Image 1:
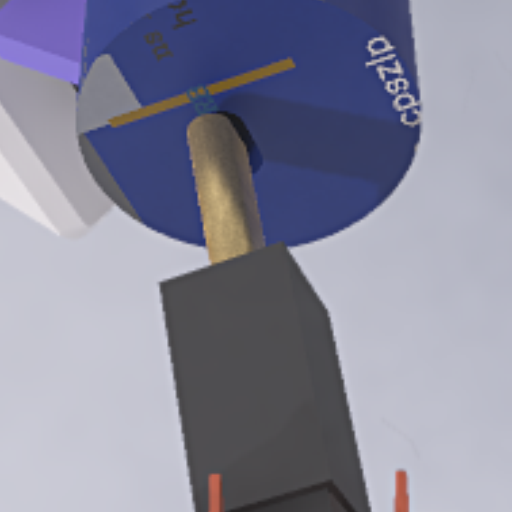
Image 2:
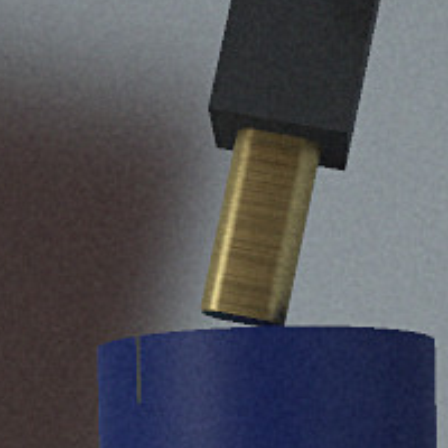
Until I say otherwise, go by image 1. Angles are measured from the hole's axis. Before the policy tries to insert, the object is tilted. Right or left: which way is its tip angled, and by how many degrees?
Left, 9 degrees

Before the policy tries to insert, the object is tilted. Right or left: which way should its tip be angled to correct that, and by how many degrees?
Right, 9 degrees

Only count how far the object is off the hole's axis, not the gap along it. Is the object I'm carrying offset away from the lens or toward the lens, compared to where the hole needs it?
It's offset toward the lens.

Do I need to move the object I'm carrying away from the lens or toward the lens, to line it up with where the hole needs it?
I need to move it away from the lens.

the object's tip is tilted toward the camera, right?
yes

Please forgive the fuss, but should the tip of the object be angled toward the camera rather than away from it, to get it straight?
No

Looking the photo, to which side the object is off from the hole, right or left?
Left

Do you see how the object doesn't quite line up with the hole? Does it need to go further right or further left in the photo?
It needs to go further right.

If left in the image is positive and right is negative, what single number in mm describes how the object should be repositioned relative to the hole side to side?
-1.2 mm
